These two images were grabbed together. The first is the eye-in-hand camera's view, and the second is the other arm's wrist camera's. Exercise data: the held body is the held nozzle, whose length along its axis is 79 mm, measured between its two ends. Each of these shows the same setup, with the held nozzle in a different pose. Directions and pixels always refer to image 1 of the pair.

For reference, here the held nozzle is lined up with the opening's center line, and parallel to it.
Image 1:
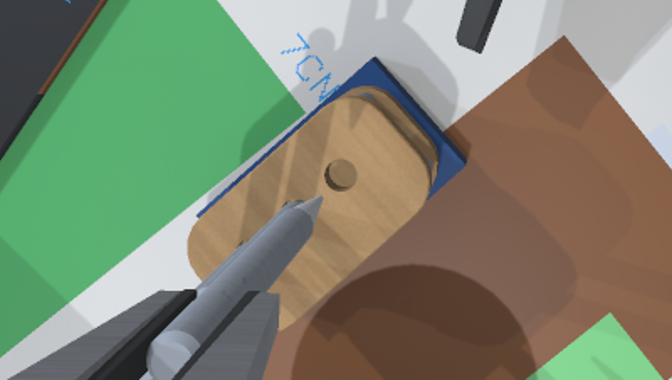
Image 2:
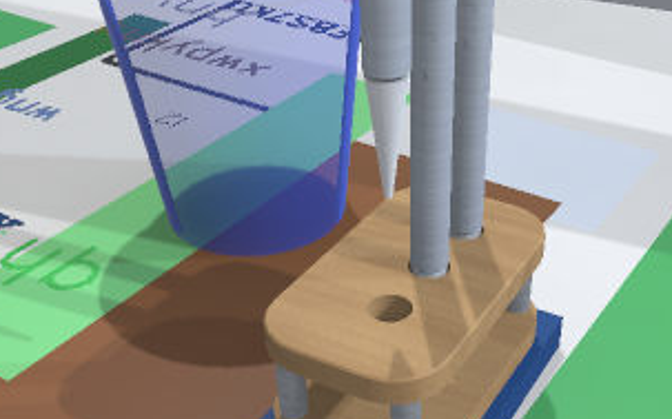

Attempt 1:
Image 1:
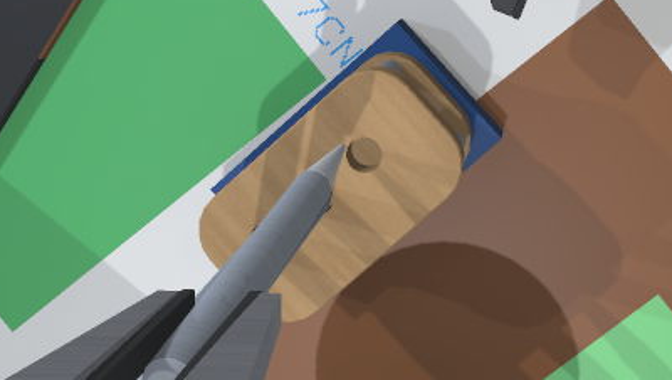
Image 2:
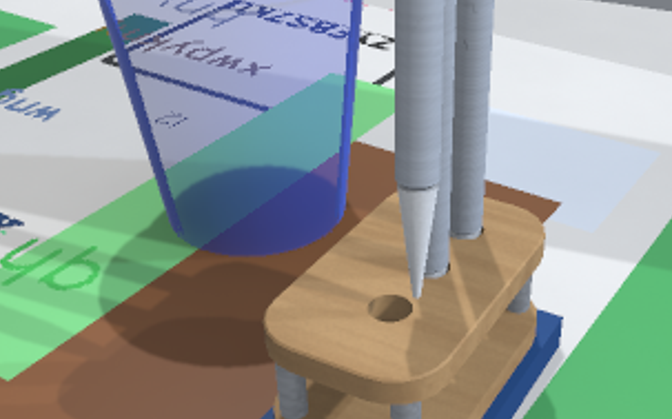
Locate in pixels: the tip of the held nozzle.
[342, 146]

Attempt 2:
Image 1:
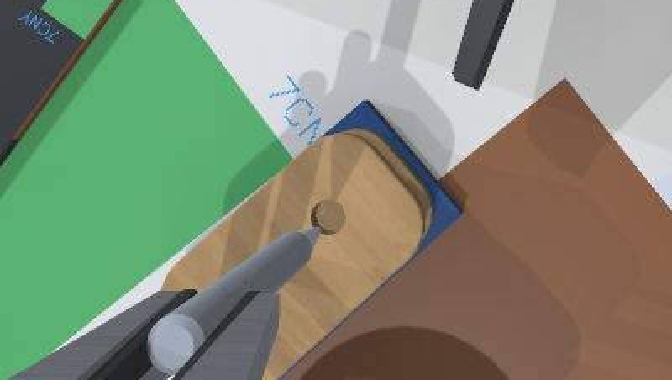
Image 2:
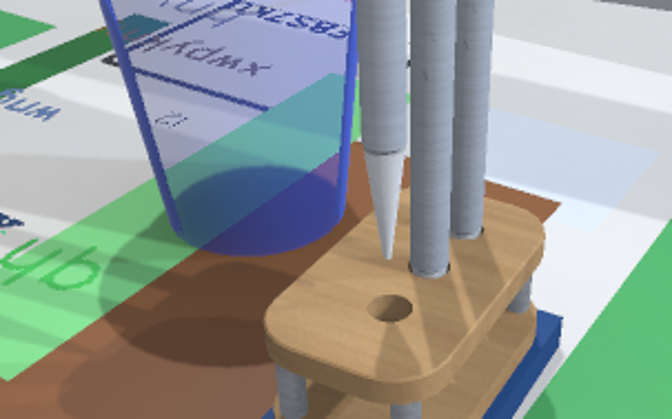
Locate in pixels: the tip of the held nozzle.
[318, 230]

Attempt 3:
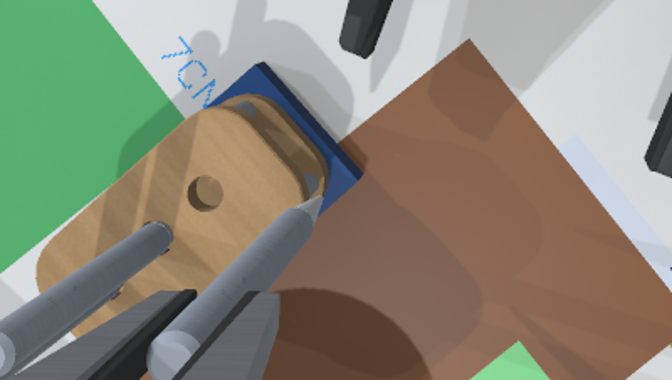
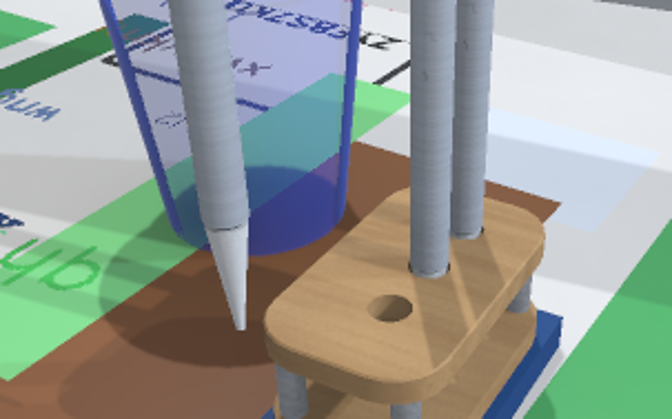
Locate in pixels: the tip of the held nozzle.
[320, 198]
